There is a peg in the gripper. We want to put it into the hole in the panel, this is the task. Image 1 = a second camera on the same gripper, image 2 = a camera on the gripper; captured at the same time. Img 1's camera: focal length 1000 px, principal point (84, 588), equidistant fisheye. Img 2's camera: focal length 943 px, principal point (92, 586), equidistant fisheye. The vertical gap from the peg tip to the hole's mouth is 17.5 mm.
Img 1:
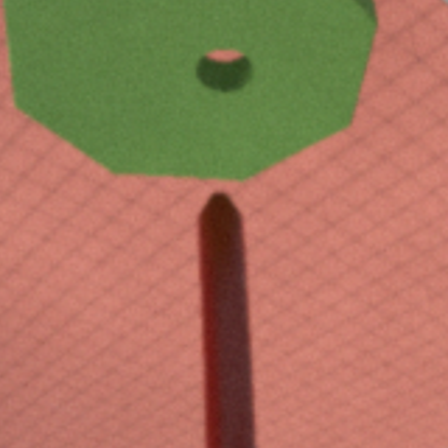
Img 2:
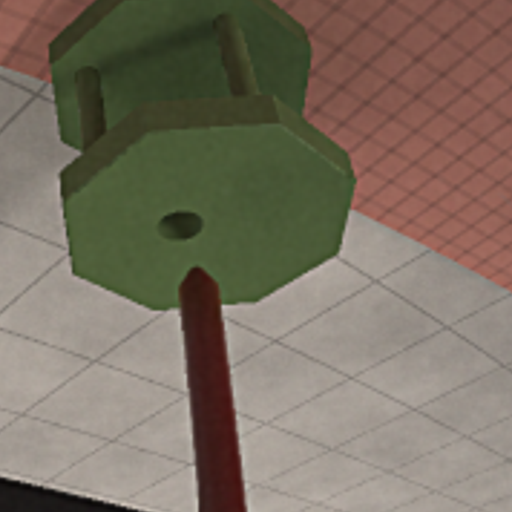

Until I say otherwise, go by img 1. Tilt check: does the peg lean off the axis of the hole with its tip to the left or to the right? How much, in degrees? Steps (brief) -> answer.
Tip at (219, 196)
30 mm back along its center line: (228, 385)
If it were straight, that would be at (220, 372)
The difference has a component of 8.3 px to the right
At about 7.72 px/mm, that's 8.3 / 7.72 = 1.1 mm
Its back end leans asin(1.1 / 30) = 2° that way, so its tip points to the left
Answer: Left, 2°
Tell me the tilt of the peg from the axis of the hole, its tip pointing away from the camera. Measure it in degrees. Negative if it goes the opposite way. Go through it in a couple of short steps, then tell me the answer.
Tip at (219, 196)
30 mm back along its center line: (228, 385)
If it were straight, that would be at (220, 372)
The difference has a component of 15.2 px further from the camera
At about 3.98 px/mm, that's 15.2 / 3.98 = 3.8 mm
Its back end leans asin(3.8 / 30) = 7° that way, so its tip points nearer to the camera
Answer: -7
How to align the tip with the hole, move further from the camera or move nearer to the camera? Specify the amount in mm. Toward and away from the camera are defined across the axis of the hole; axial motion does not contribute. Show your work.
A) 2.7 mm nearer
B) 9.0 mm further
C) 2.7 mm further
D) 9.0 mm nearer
Img 1: tip at (219, 196), hole at (225, 71)
Img 2: tip at (196, 272), hole at (180, 226)
Let g be the gap along the axis, d the offset away from img 1's camera, and s the offset to the right in img 1
s ≈ -1.3 mm
In img 1 it looks 18.2 mm out along the axis: 0.66 g + 0.75 d = 18.2
In img 2 it looks 7.9 mm out along the axis: 0.78 g - 0.63 d = 7.9
Solving: g = 17.4 mm, d = 9.0 mm
Answer: D
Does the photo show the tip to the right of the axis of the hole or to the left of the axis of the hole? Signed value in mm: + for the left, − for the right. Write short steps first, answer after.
Tip at (219, 196), hole at (225, 71)
Gap along the axis ≈ 17.5 mm
Pushed straight in, it lands at (217, 113)
Its miss has a component of 8.7 px to the left
Scale that way ≈ 6.69 px/mm
Offset = 8.7 / 6.69 = 1.3 mm
Answer: 1.3
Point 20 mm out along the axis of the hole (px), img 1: (227, 167)
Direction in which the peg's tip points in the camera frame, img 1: [0.01, -0.98, 0.21]
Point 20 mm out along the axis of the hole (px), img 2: (195, 315)
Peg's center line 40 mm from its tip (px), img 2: (219, 479)
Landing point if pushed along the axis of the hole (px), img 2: (182, 193)
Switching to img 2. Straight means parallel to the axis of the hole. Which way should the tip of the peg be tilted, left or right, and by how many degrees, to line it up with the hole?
Left, 2 degrees
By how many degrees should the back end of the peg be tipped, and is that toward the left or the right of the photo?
2°, toward the right.
